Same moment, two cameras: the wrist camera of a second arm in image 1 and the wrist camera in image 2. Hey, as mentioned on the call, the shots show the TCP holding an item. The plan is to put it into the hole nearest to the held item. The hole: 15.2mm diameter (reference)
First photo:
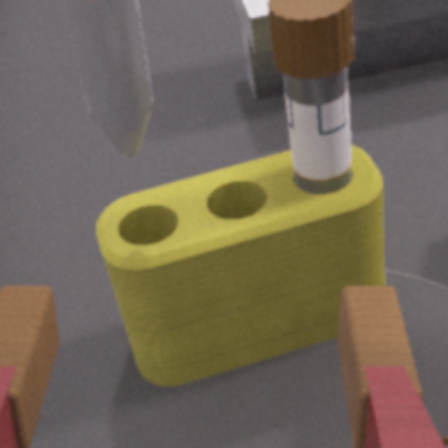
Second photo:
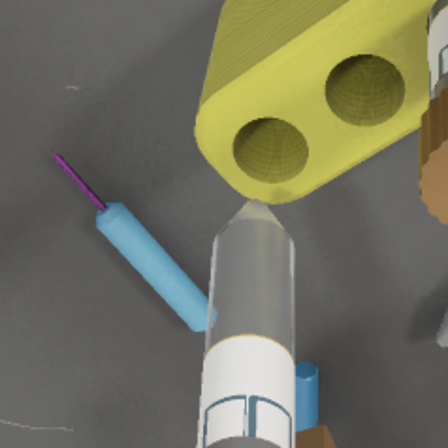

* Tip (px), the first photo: [129, 152]
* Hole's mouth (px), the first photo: [148, 224]
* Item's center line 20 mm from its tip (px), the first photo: [115, 78]
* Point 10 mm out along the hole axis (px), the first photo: [139, 193]
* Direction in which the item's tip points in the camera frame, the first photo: [0.06, 0.70, 0.72]
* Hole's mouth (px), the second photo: [270, 151]
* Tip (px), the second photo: [255, 206]
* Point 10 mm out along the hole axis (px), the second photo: [266, 180]
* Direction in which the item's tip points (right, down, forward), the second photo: [0.00, -0.75, 0.66]
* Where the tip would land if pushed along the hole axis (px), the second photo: [265, 144]
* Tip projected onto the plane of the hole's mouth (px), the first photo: [147, 219]

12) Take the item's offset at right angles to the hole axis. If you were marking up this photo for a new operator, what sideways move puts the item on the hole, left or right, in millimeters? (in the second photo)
Right, 1.2 mm

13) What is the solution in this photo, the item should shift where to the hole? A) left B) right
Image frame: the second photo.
B

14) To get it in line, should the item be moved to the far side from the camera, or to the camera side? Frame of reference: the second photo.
To the far side from the camera, 1.4 mm.

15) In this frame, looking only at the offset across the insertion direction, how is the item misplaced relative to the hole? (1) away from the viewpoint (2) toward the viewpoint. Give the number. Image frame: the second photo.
2

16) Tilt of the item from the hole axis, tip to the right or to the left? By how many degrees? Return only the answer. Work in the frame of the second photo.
3.9° left
